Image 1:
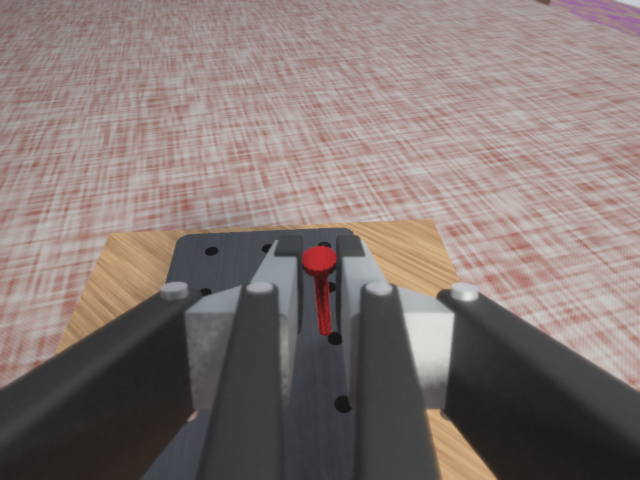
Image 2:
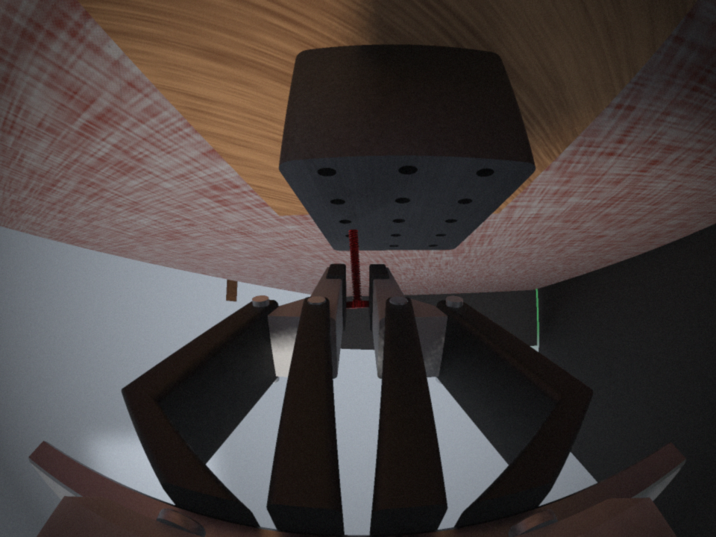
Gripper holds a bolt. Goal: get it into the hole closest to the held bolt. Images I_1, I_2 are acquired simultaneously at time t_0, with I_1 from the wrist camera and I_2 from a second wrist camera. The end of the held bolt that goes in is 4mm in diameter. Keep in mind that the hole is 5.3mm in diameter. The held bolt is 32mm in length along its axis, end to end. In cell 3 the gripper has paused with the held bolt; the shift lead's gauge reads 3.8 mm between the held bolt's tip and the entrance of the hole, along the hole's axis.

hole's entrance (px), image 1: (335, 338)
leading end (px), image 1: (325, 331)
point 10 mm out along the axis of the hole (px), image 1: (336, 318)
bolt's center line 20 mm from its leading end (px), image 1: (321, 287)
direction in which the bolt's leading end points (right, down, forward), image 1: [0.06, 0.75, 0.65]
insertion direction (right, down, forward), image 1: [0.00, 0.75, 0.66]
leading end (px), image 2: (353, 230)
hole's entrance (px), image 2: (345, 221)
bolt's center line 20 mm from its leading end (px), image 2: (356, 278)
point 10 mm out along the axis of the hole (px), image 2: (344, 245)
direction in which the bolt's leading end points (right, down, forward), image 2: [-0.06, -0.99, 0.16]
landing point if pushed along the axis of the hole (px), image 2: (353, 221)
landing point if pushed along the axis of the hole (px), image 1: (325, 338)
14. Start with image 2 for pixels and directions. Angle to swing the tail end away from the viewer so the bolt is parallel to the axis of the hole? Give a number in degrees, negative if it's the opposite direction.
0
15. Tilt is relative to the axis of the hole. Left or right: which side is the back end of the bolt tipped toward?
Right
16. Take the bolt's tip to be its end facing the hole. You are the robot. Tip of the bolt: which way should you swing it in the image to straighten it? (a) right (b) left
a
